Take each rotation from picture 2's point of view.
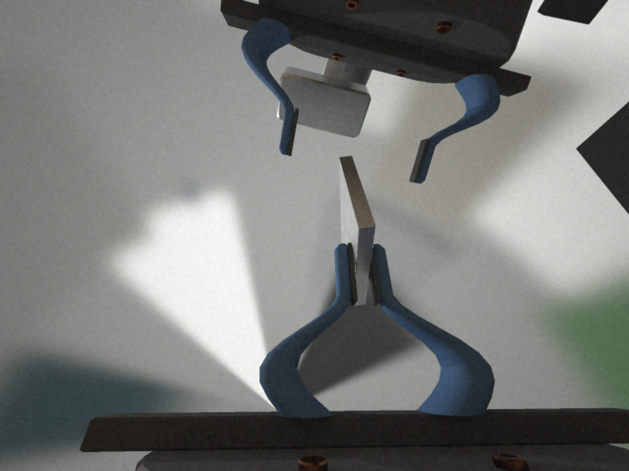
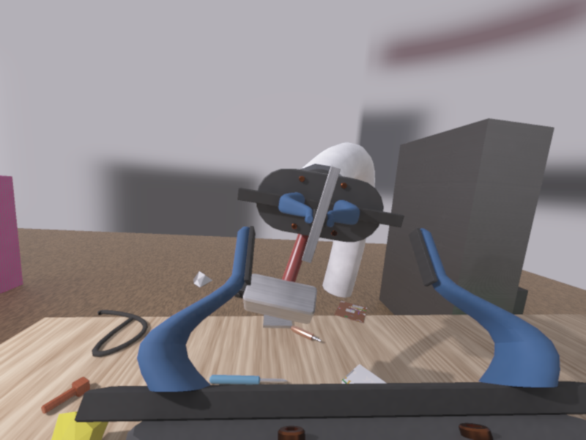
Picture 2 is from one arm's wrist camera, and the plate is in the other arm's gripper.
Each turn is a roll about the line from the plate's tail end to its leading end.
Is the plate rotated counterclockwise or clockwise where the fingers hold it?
Clockwise
